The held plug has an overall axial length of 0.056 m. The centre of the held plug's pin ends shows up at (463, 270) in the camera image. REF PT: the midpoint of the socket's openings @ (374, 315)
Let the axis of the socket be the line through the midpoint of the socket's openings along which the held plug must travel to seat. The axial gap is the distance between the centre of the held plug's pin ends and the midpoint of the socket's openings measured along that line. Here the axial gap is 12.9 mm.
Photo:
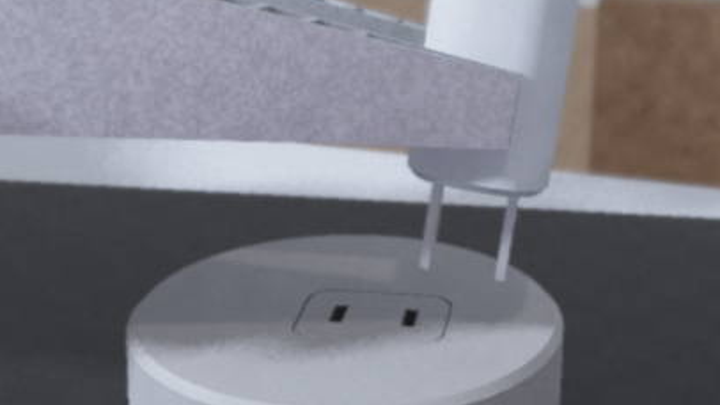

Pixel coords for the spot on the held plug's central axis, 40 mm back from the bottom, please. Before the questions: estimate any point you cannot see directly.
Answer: (500, 35)

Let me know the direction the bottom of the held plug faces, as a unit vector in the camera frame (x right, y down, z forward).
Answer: [-0.16, 0.98, 0.14]

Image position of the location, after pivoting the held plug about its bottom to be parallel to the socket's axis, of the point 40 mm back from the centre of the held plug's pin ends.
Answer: (470, 37)

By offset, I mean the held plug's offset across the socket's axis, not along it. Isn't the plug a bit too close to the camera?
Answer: Yes

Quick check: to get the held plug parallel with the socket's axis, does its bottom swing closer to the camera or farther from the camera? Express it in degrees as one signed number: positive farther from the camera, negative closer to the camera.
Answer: 7

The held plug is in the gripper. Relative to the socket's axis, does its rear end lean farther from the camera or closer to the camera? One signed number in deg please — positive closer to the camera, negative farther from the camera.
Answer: -7
